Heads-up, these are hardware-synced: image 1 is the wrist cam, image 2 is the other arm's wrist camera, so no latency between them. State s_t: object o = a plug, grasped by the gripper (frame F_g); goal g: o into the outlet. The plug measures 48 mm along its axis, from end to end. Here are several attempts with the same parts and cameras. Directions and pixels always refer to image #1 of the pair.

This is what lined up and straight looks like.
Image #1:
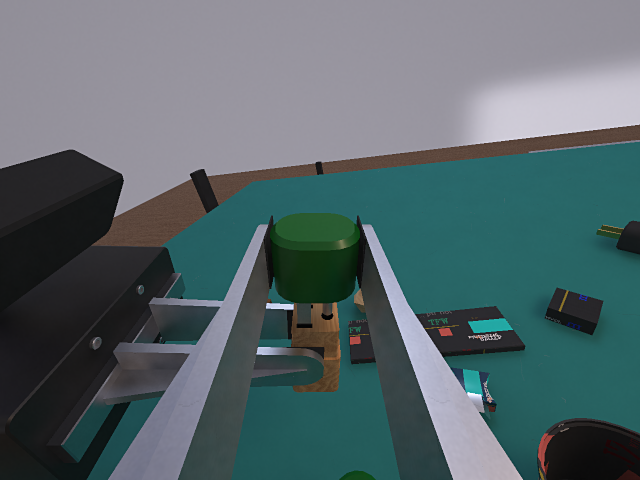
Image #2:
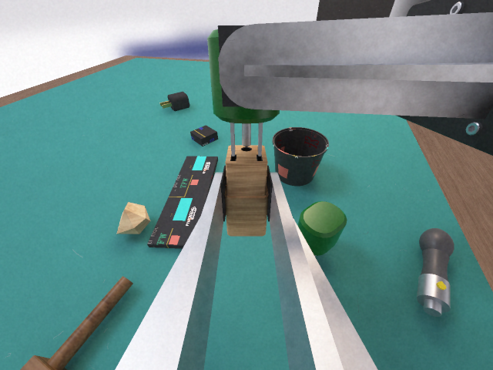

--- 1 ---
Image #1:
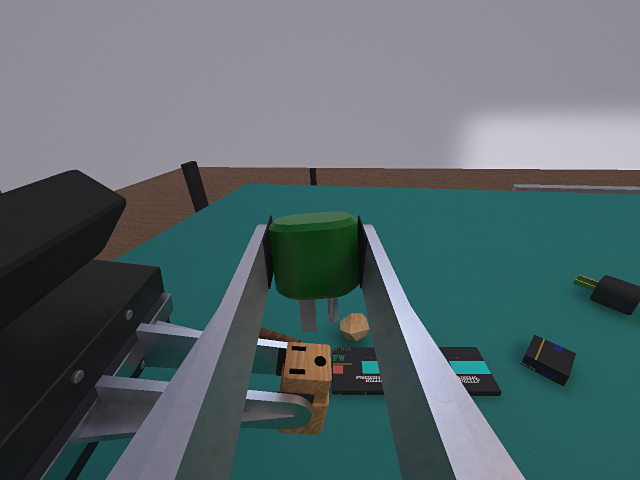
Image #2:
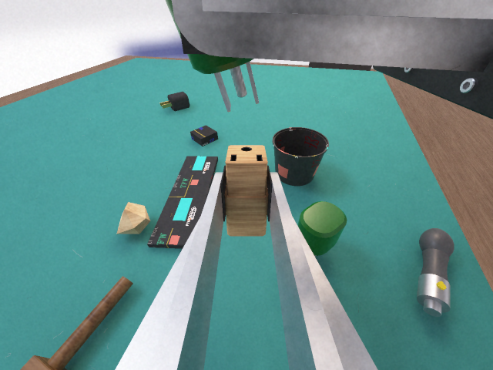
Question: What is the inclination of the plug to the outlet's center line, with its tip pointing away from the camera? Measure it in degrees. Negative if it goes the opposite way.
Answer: -14
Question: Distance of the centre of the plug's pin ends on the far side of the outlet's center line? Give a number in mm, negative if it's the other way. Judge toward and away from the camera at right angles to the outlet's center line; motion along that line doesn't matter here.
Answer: 2.0
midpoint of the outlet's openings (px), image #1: (308, 360)
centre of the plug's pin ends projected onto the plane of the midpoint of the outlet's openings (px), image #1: (314, 357)

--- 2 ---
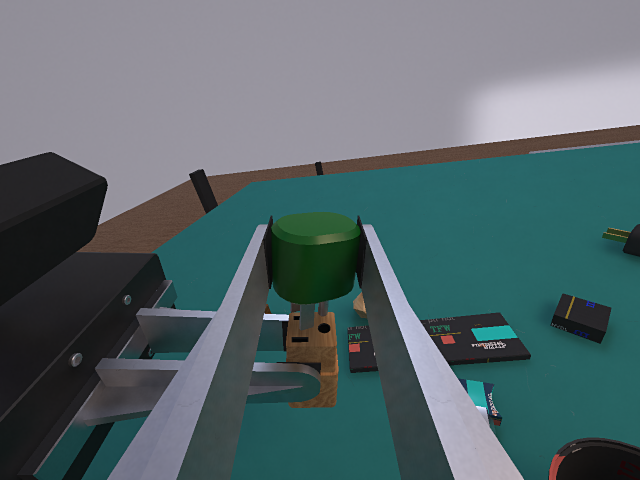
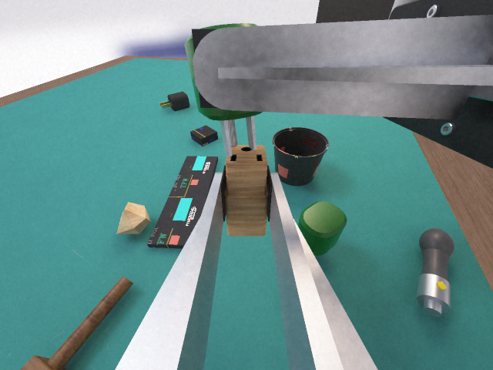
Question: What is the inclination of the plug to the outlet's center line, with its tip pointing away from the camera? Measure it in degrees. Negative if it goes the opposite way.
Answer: -6
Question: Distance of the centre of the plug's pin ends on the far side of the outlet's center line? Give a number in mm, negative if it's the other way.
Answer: 4.7
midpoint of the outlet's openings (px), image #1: (311, 328)
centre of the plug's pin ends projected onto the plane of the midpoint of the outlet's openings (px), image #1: (311, 320)

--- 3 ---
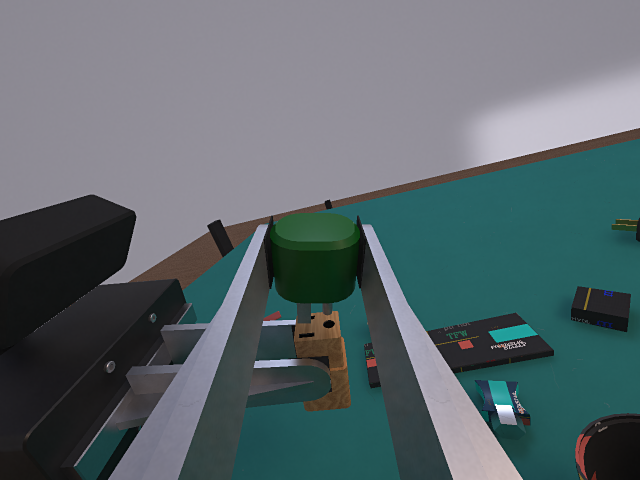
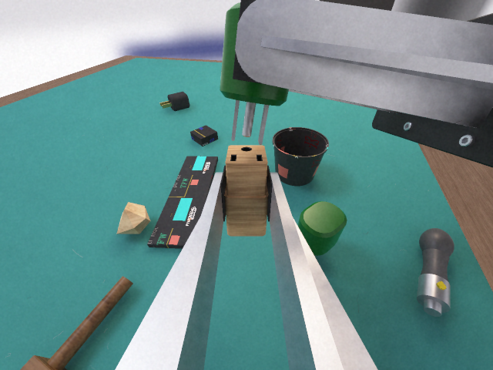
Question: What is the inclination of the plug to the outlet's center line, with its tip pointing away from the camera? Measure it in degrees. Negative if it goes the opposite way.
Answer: 9
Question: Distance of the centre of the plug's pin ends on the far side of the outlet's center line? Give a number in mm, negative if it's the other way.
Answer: 0.0
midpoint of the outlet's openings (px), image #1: (317, 325)
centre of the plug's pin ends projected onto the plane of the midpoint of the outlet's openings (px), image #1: (317, 325)
